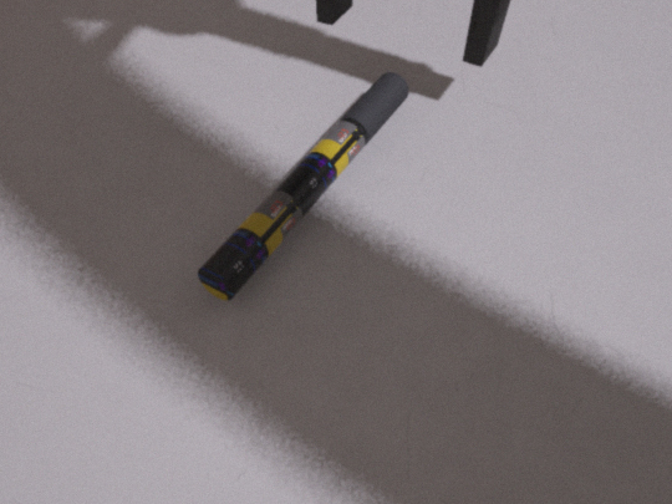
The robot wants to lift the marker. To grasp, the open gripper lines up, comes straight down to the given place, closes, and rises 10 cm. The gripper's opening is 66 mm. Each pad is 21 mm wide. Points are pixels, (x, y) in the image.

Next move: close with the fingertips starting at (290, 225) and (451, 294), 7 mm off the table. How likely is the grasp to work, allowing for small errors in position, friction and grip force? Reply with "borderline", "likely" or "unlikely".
unlikely
